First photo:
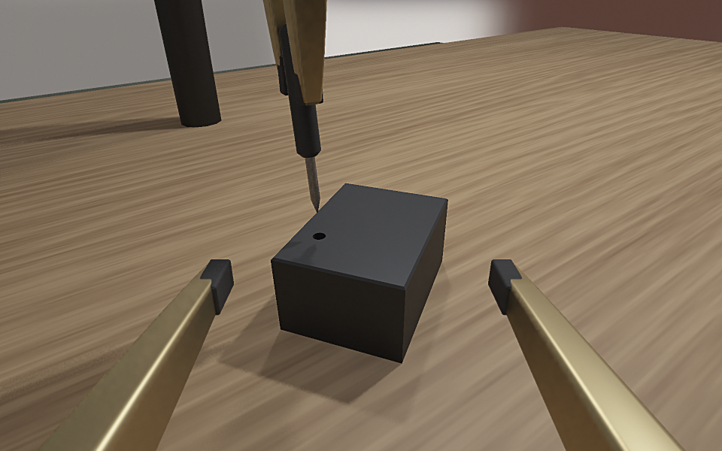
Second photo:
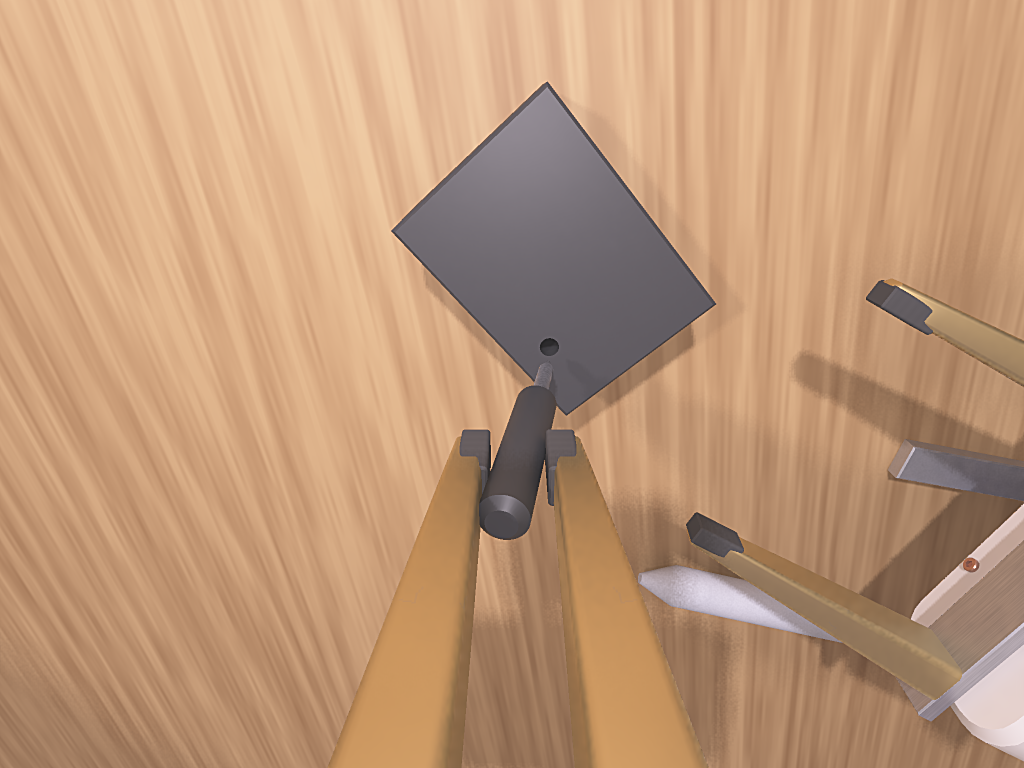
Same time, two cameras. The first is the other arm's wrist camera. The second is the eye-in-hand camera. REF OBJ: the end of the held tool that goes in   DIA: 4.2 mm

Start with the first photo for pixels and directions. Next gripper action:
Tilt the held tool's rear end 3° right and 8° toward the camera, pivoting on its tip. Shift the held tool 1 mm toward the camera. Then slide it straight in.
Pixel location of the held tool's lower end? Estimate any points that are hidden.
(317, 212)
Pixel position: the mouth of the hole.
(319, 236)
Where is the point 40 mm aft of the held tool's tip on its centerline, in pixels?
(304, 120)
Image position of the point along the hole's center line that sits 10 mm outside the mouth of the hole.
(317, 216)
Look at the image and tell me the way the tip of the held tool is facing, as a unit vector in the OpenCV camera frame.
[0.09, 0.92, 0.38]
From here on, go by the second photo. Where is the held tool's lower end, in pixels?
(548, 361)
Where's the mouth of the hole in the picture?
(549, 347)
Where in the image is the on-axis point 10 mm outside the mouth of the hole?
(550, 359)
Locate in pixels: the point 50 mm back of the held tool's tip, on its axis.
(522, 450)
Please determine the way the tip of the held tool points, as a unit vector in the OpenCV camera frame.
[0.16, -0.42, 0.89]
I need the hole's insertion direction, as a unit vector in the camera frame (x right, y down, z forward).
[0.00, -0.43, 0.90]
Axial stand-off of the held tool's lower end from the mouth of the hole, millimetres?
12 mm
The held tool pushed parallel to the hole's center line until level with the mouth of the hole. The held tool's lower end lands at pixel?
(546, 346)
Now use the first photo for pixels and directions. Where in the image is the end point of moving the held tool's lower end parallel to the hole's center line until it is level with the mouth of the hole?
(318, 235)
